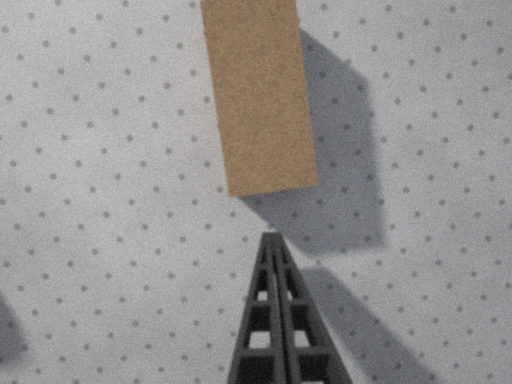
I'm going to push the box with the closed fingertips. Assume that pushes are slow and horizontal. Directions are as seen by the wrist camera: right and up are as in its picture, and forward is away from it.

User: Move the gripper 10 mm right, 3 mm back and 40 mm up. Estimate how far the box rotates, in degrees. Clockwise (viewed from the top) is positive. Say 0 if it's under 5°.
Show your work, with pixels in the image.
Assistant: The push goes from (271, 241) to (292, 156).
In the image, it goes mostly up.
The center of mass is at (259, 101).
The push's line passes right of the center of mass.
Pushing up, right of the center of mass, turns it counterclockwise.
Answer: -10
